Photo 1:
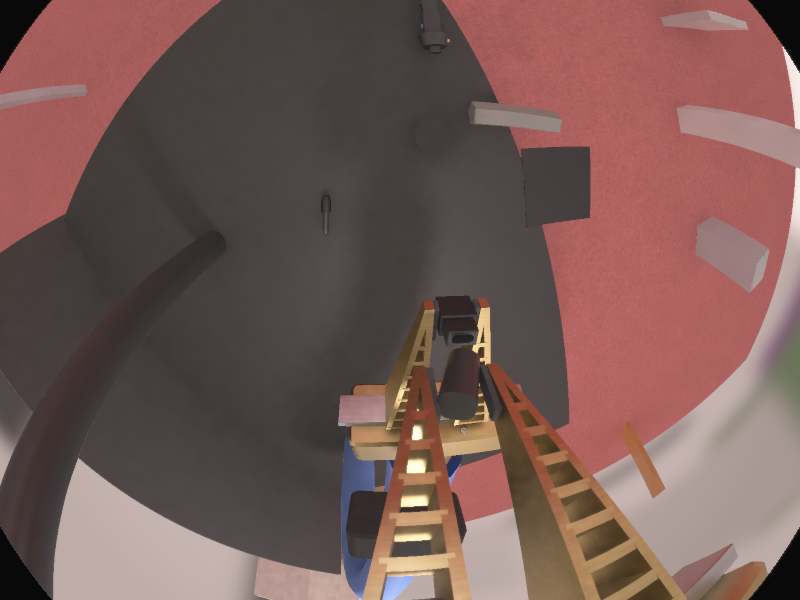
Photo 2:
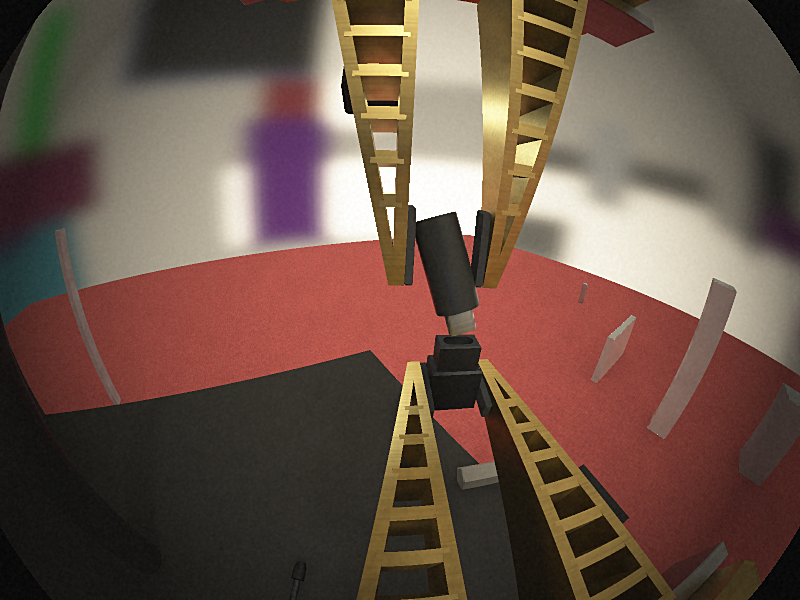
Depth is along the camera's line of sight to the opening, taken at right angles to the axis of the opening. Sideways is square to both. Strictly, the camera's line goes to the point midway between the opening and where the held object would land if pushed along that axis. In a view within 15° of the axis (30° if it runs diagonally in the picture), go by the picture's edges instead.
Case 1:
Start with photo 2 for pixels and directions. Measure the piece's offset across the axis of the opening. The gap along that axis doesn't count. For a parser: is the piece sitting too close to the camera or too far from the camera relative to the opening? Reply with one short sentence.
It is too close to the camera.

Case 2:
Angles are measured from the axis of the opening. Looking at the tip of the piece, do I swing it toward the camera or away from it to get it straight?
Away

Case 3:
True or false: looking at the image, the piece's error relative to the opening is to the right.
True

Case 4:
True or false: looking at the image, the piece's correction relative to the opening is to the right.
False

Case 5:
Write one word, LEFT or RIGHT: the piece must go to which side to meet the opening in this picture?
LEFT

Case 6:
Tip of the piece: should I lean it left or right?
Left.

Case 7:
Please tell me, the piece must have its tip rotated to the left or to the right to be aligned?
To the left.

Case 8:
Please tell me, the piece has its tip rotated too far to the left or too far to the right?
Too far to the right.
